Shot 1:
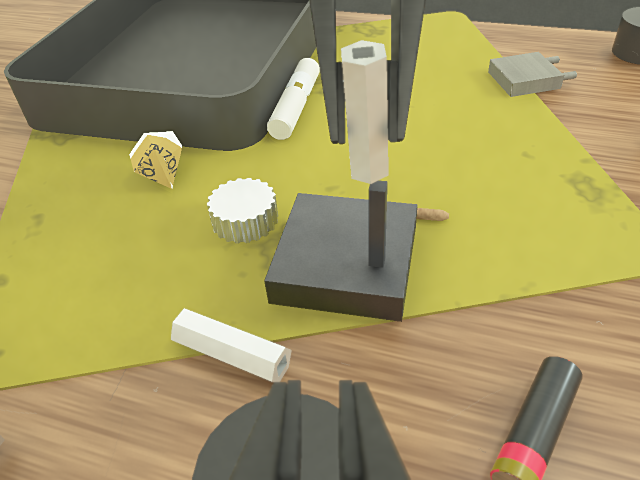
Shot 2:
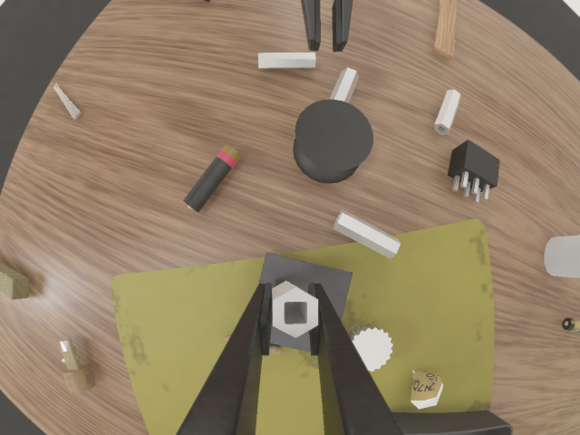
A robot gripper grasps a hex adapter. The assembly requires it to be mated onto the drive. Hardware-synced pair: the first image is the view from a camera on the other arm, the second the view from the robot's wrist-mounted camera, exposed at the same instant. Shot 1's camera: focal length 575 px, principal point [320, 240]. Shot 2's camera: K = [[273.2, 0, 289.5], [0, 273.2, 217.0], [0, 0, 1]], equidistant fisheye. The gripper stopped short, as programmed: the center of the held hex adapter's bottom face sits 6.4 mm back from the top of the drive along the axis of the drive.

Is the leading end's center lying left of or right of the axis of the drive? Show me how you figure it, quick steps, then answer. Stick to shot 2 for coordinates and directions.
Leading end at [286, 297], drive at [279, 293]
Gap along the axis ≈ 6.4 mm
Pushed straight on, it lands at [285, 295]
Its miss has a component of 6.7 px right
Scale that way ≈ 2.06 px/mm
Offset = 6.7 / 2.06 = 3.3 mm
=> Right
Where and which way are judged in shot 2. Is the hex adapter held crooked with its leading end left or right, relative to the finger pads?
Left
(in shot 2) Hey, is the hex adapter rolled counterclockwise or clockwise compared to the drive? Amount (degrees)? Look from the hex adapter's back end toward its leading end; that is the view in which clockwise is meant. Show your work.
Across its leading end, its midline runs from [271, 297] to [300, 296]
Matched to the drive, that would run from [272, 293] to [300, 300]
So it's rolled about 13° counterclockwise
=> Counterclockwise, 13°
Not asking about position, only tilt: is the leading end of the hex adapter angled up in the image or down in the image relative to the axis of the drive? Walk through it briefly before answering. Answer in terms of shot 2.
Leading end at [286, 297]
30 mm back along its center line: [291, 305]
If it were straight, that would be at [287, 309]
The difference has a component of 3.9 px up in the image
At about 2.73 px/mm, that's 3.9 / 2.73 = 1.4 mm
Its back end leans asin(1.4 / 30) = 3° that way, so its leading end points down in the image
=> Down
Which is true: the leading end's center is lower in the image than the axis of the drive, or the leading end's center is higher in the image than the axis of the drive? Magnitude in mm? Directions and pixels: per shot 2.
Lower, 1.0 mm
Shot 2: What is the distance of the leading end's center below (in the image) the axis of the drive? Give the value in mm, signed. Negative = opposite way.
+1.0
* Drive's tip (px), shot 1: [378, 185]
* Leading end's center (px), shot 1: [369, 170]
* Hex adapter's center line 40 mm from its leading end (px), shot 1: [364, 72]
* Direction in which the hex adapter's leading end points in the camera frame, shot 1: [0.10, 0.68, 0.72]
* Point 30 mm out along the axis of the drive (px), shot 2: [278, 303]
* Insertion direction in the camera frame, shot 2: [-0.03, 0.14, 0.99]
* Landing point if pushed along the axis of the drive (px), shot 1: [369, 184]
